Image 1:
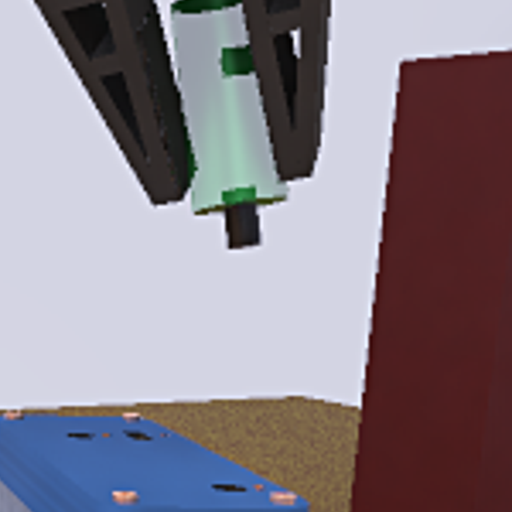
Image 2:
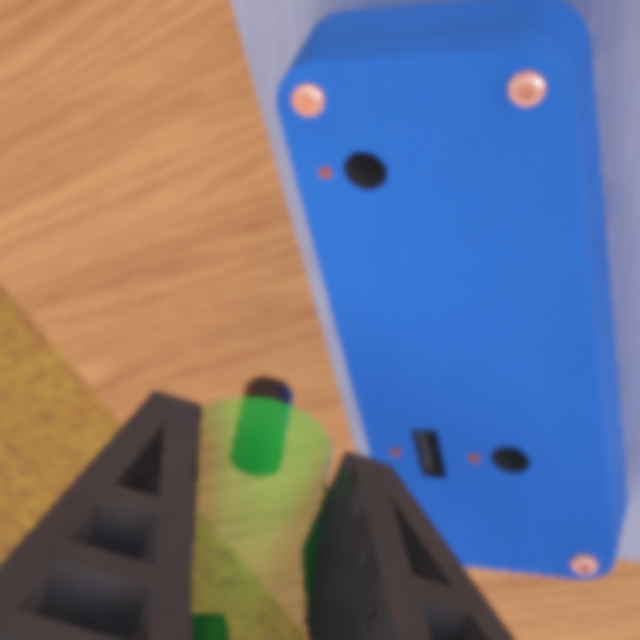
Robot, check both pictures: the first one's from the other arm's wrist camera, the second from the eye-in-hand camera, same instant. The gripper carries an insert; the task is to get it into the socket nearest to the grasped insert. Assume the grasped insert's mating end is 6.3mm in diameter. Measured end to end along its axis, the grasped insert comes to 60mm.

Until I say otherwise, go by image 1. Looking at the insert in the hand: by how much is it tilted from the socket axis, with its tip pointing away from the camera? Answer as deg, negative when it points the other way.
-5

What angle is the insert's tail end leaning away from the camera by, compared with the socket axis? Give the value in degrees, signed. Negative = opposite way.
5

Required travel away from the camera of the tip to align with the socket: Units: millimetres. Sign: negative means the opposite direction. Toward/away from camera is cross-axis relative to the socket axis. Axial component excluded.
0.6

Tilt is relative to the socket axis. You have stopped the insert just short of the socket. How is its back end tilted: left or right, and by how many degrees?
Left, 11°

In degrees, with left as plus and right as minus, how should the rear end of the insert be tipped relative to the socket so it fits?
-11°

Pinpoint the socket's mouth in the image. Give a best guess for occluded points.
(229, 488)

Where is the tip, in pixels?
(244, 247)

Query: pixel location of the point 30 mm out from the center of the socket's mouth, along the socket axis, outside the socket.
(243, 336)

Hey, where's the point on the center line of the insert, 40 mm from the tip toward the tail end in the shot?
(221, 32)

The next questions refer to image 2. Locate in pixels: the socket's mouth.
(365, 170)

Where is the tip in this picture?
(268, 391)

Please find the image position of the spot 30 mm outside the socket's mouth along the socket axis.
(301, 303)

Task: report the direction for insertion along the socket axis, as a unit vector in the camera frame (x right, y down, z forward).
[0.36, -0.73, 0.59]

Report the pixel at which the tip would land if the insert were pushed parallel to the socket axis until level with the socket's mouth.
(374, 170)

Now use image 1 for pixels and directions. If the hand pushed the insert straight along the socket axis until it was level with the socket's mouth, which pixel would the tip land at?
(222, 488)

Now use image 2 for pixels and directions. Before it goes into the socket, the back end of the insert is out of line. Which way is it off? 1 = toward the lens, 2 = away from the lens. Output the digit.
2

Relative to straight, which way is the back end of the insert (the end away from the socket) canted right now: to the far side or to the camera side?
Far side

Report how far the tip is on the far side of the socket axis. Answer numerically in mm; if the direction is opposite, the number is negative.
-0.8
